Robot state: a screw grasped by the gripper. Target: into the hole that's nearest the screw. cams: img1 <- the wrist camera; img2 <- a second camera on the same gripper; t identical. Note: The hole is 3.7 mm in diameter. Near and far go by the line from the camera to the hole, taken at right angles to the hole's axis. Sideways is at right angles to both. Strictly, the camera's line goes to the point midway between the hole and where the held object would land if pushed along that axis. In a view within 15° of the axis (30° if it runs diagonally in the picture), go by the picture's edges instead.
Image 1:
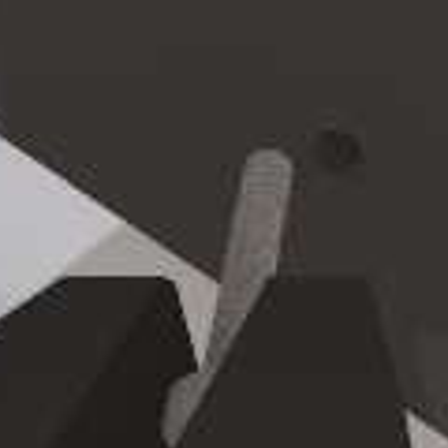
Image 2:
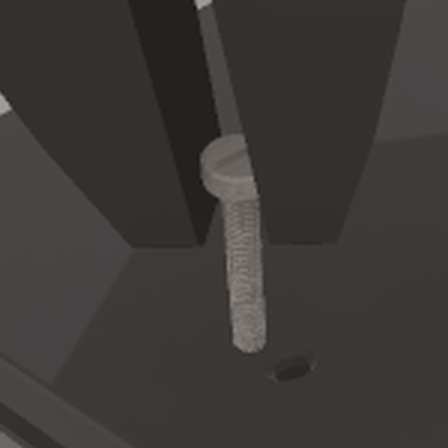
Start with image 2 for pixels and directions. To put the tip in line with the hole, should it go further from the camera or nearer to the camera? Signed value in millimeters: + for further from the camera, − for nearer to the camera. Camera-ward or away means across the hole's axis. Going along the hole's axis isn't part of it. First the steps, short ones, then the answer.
Image 2: tip at [249, 340], hole at [290, 363]
Image 1: tip at [269, 166], hole at [333, 156]
Let g be the gap along the axis, d the offset away from image 2's camera, and s the offset to the right in image 2
s ≈ -2.8 mm
In image 2 it looks 3.0 mm out along the axis: 0.8 g + 0.6 d + 0.01 s = 3.0
In image 1 it looks 2.6 mm out along the axis: 0.63 g - 0.45 d - 0.63 s = 2.6
Solving: g = 2.5 mm, d = 1.7 mm
Final answer: -1.7
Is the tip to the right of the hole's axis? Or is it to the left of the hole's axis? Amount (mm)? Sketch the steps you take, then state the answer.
Tip at [249, 340], hole at [290, 363]
Gap along the axis ≈ 2.5 mm
Pushed straight in, it lands at [256, 361]
Its miss has a component of 31.3 px to the left
Scale that way ≈ 11.06 px/mm
Offset = 31.3 / 11.06 = 2.8 mm
Final answer: Left, 2.8 mm
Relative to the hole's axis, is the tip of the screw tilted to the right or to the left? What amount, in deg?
Left, 10°
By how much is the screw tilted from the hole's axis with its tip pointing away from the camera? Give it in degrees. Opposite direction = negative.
13
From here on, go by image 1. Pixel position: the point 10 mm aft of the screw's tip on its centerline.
[247, 278]
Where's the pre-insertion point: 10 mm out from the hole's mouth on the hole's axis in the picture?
[274, 246]
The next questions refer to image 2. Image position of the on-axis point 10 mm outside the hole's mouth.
[262, 274]
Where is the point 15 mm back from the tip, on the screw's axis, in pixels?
[241, 218]
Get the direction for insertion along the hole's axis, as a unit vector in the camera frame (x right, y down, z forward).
[0.13, 0.73, 0.67]
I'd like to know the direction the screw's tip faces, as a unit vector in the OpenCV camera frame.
[-0.10, 0.62, 0.78]
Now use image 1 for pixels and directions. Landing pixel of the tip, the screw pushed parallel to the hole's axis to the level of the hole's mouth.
[284, 145]
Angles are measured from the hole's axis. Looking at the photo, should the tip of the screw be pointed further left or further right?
It should be pointed further right.
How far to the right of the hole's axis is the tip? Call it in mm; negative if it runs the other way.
-3.0
